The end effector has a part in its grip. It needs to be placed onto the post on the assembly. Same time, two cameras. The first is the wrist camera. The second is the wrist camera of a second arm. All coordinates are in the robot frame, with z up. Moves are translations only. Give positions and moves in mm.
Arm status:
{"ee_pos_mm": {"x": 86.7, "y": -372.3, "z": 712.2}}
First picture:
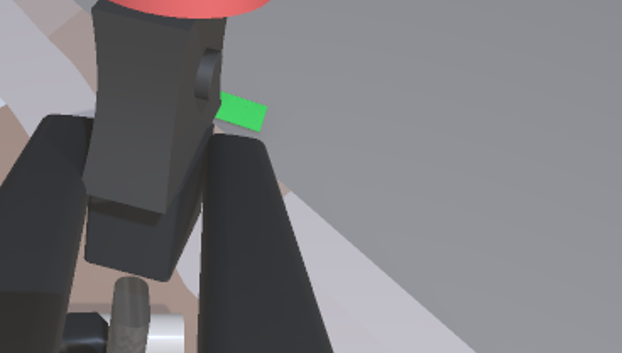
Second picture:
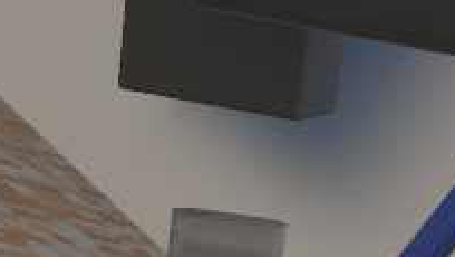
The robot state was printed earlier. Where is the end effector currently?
{"x": 86.7, "y": -372.3, "z": 712.2}
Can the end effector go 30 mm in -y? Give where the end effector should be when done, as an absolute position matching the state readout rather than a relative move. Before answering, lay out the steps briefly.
Now at {"x": 86.7, "y": -372.3, "z": 712.2}
Move by {"x": 0.0, "y": -30.0, "z": 0.0}
x: 86.7 + 0.0 = 86.7
y: -372.3 - 30.0 = -402.3
z: 712.2 + 0.0 = 712.2
So: {"x": 86.7, "y": -402.3, "z": 712.2}
